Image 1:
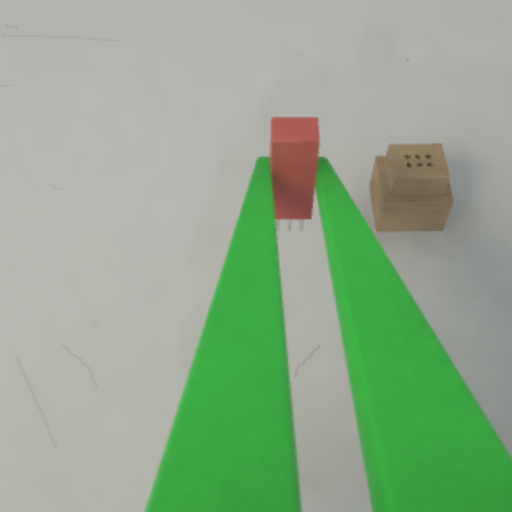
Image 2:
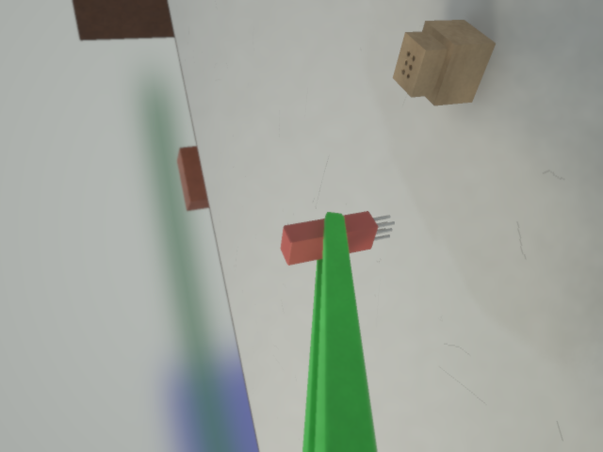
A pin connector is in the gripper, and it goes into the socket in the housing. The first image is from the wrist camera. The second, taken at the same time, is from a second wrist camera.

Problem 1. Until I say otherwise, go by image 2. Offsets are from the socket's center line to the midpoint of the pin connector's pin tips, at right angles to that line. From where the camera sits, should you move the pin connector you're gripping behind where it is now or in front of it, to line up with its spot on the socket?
In front

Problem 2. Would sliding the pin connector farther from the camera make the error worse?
Yes
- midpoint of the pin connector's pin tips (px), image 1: (288, 224)
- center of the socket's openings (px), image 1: (418, 160)
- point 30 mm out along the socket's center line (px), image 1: (444, 70)
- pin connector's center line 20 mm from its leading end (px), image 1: (292, 163)
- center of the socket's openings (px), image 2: (408, 65)
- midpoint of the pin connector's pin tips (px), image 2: (389, 226)
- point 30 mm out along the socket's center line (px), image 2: (303, 71)
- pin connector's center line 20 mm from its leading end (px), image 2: (321, 239)
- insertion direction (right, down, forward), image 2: [0.93, -0.16, 0.34]
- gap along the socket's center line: 10 mm
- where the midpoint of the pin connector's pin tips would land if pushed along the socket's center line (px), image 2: (419, 220)
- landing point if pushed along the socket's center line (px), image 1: (286, 249)

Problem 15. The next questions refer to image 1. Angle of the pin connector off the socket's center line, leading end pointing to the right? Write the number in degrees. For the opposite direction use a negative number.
0.8
